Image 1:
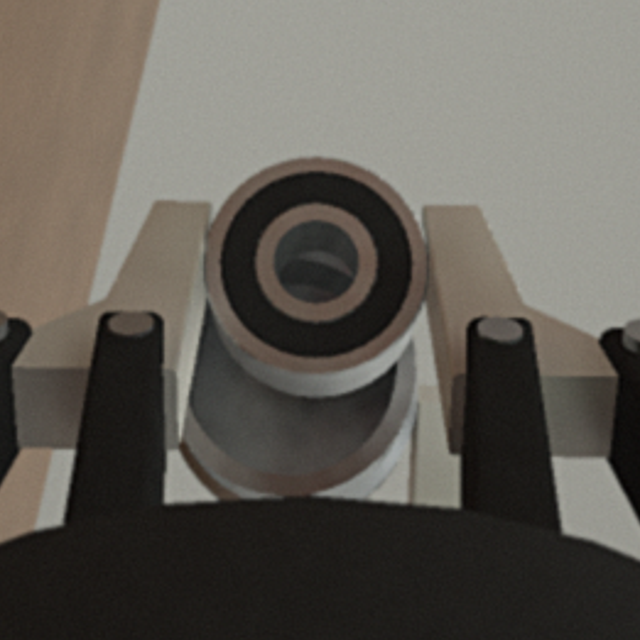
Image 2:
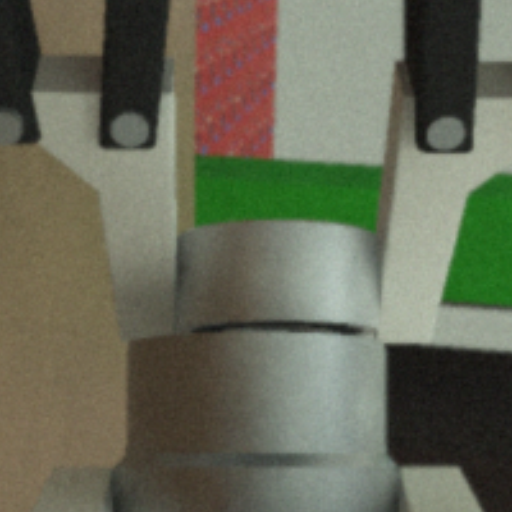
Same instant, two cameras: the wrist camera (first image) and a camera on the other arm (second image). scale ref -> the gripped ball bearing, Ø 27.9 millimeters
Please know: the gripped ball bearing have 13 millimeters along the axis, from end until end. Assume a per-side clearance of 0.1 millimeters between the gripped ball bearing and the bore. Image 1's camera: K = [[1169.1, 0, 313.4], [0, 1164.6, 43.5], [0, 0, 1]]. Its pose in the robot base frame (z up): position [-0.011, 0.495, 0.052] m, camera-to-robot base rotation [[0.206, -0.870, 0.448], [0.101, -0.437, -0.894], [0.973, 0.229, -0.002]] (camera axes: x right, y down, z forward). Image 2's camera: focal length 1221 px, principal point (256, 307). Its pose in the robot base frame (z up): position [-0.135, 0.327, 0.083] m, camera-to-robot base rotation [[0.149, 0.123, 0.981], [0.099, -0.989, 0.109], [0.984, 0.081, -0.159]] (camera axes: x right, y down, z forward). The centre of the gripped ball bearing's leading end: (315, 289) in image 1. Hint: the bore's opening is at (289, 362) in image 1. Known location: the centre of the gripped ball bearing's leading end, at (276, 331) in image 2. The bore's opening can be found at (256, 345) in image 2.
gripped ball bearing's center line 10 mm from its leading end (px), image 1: (316, 268)
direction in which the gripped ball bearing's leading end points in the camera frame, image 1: [0.00, 0.46, 0.89]
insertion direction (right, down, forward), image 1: [0.00, 0.46, 0.89]
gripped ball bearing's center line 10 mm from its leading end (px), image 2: (276, 259)
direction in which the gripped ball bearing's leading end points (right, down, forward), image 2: [0.00, 0.99, -0.12]
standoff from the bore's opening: 2.7 mm
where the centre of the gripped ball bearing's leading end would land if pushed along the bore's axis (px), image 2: (276, 351)
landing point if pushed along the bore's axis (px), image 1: (315, 294)
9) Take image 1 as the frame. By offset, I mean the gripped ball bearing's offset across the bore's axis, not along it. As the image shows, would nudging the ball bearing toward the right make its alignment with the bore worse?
Yes
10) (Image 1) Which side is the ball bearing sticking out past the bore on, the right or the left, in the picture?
right
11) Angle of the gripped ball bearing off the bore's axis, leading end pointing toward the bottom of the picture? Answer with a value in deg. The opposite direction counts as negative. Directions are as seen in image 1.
0
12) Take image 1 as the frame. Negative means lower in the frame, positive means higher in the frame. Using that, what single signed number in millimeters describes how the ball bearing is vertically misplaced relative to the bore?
+9.0 mm
